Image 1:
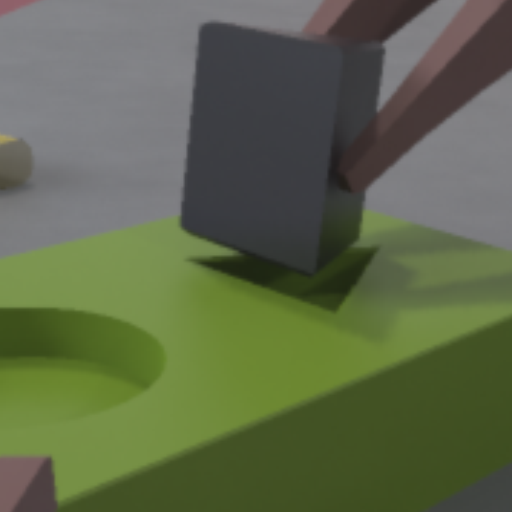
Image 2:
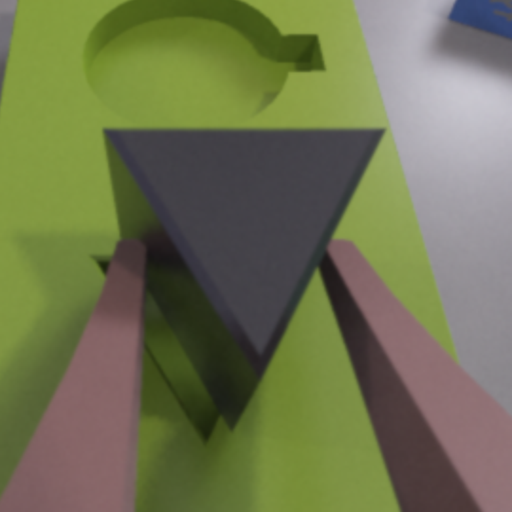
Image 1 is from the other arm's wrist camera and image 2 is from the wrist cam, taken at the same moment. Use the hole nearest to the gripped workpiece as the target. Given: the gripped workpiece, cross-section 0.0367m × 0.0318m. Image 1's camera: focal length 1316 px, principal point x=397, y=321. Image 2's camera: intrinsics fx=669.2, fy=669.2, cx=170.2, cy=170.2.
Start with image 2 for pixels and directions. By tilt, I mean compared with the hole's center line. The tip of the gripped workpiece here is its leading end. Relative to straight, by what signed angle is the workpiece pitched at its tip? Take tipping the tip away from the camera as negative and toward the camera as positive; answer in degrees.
-8°
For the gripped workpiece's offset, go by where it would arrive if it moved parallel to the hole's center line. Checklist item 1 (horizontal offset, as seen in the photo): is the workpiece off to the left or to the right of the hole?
Right
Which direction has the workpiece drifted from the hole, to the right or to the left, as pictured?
It has drifted to the right.
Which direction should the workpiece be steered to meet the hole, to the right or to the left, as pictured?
It should be steered to the left.
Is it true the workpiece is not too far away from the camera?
No
